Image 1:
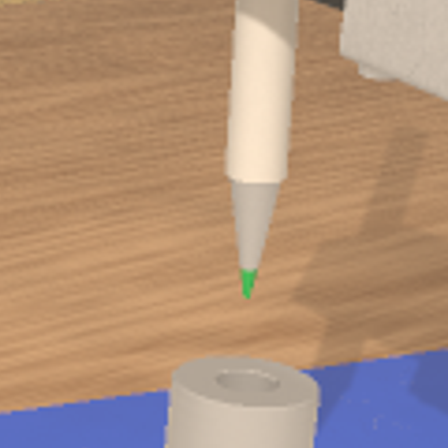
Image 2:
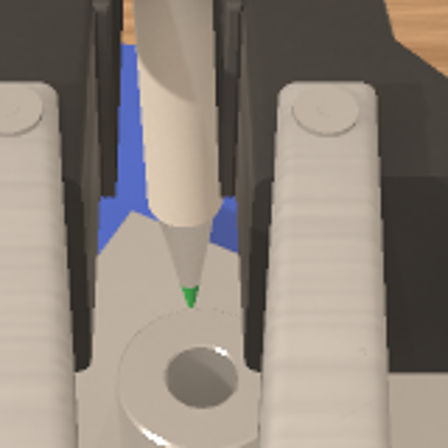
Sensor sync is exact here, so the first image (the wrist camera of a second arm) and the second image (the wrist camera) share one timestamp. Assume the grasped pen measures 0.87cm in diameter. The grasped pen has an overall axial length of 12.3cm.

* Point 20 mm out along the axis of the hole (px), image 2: (203, 269)
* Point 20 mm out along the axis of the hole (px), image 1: (261, 250)
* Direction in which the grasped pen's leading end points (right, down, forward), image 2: [0.05, 0.84, 0.54]
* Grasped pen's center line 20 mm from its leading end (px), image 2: (184, 189)
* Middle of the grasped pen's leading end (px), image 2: (191, 305)
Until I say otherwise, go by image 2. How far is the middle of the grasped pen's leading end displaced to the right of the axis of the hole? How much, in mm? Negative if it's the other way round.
-1.5
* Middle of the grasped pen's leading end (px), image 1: (246, 297)
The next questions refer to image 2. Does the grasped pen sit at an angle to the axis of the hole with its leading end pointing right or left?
Right
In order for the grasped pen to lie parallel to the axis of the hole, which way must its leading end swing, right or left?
Left
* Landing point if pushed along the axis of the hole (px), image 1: (237, 381)
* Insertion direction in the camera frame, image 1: [-0.08, 0.95, 0.31]
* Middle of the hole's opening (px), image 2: (201, 375)
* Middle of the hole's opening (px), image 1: (246, 380)
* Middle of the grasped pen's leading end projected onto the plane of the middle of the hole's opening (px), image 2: (190, 372)
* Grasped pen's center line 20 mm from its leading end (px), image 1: (256, 164)
